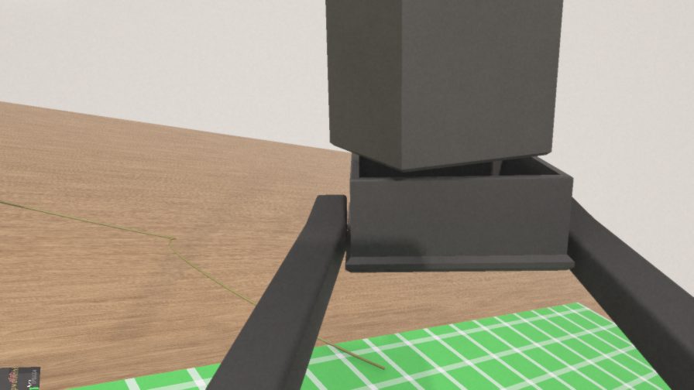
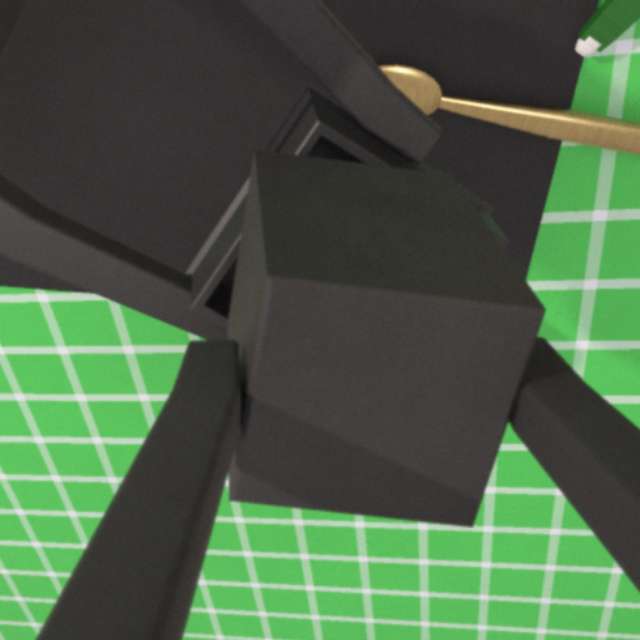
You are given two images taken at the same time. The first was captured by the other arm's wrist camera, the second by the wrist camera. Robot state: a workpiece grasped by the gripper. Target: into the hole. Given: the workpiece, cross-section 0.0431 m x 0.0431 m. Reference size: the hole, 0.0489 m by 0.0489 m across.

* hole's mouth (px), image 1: (443, 157)
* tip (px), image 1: (432, 149)
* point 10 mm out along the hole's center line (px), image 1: (444, 122)
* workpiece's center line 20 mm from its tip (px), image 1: (433, 74)
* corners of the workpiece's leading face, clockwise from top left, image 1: (333, 145), (452, 134), (546, 155), (402, 172)
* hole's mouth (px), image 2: (346, 275)
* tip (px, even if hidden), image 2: (333, 252)
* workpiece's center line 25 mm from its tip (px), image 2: (347, 300)
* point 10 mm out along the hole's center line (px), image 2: (352, 294)
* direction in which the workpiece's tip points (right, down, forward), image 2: [0.02, -0.47, 0.88]
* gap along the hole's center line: 3.5 mm
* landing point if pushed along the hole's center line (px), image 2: (332, 246)
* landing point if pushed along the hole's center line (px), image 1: (432, 162)
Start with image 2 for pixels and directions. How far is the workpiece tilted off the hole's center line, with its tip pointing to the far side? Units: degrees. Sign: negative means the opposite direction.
0
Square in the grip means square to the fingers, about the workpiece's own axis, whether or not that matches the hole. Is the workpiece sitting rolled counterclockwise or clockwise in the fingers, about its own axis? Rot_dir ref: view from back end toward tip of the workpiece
clockwise
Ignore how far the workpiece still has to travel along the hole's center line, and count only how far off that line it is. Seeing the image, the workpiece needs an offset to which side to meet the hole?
The right
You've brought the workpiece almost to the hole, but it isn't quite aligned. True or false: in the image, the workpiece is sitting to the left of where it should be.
True
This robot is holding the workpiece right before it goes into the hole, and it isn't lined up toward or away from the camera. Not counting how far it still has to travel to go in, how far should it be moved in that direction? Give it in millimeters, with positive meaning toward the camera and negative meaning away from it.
-8.3 mm
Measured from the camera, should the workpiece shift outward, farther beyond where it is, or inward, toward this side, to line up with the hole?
Outward
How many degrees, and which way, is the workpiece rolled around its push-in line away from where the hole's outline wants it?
25° counterclockwise.
